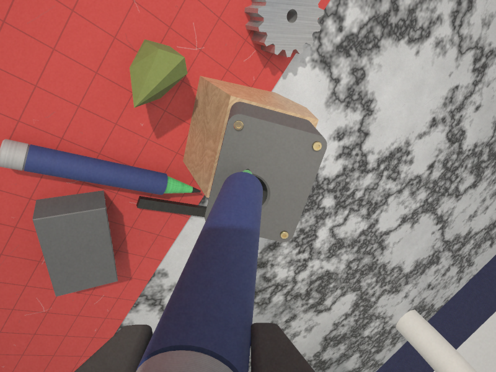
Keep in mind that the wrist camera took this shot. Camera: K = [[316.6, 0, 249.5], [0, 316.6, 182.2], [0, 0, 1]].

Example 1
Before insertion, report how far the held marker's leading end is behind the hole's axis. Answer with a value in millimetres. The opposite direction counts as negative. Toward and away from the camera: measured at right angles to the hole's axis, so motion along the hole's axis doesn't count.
-14.2

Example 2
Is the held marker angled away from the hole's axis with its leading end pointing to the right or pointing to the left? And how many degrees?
Right, 5°

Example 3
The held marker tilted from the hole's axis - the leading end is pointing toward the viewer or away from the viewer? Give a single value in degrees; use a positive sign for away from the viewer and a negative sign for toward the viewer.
5

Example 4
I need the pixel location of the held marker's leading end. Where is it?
(248, 170)

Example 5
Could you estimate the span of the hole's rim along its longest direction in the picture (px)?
41 px

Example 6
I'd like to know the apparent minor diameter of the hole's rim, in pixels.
37 px

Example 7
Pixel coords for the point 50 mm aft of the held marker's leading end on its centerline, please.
(238, 206)

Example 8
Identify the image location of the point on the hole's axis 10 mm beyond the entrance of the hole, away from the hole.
(247, 202)

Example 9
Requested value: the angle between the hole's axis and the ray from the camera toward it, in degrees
26°

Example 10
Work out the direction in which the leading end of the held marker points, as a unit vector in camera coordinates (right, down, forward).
[0.07, -0.31, 0.95]

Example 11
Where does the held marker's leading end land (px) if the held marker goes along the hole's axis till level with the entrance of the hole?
(248, 170)
